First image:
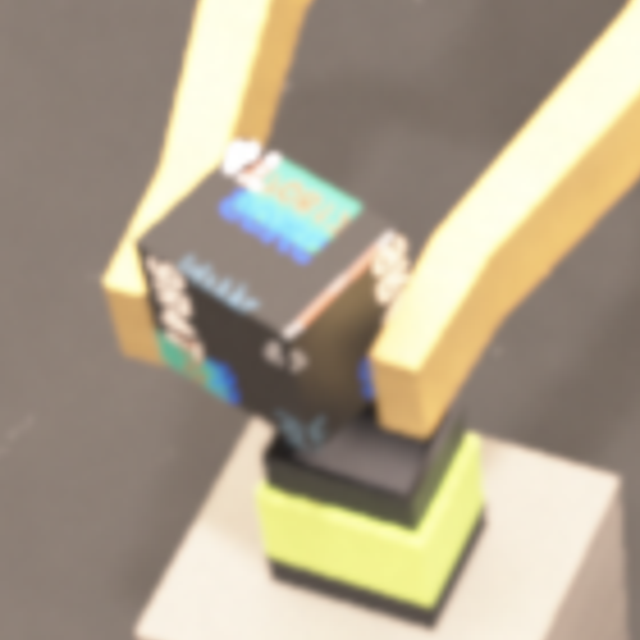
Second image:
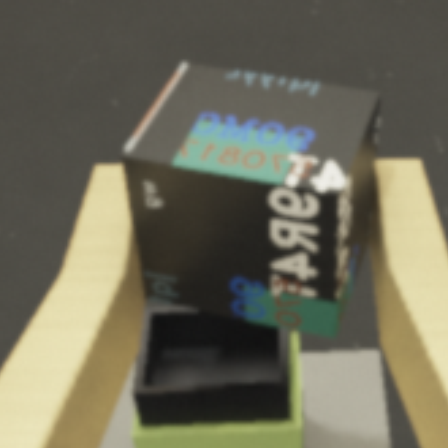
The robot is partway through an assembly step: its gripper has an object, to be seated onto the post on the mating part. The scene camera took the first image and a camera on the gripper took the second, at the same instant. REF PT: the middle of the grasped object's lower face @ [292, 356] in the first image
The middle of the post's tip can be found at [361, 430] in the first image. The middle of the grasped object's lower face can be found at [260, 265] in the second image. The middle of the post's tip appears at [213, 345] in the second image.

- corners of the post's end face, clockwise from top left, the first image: [310, 361], [462, 406], [413, 502], [259, 455]
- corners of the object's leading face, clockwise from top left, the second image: [196, 202], [371, 234], [335, 339], [141, 299]
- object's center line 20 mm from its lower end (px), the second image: [257, 180]
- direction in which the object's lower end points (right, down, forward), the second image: [0.01, 0.75, 0.66]
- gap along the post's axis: 19.0 mm
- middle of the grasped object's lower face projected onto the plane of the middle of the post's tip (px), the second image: [267, 336]
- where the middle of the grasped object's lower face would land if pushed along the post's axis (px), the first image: [303, 421]

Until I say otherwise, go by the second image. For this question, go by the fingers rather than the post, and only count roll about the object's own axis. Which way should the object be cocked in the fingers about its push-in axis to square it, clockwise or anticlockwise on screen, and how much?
anticlockwise, 17°

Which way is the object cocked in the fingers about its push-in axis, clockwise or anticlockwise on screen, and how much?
clockwise, 17°

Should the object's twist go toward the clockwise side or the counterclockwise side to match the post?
counterclockwise

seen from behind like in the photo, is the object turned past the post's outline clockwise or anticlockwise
clockwise

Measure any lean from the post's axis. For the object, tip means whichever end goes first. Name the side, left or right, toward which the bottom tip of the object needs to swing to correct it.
right

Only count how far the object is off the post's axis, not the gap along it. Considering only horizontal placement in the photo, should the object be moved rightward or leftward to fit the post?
It should be moved leftward.
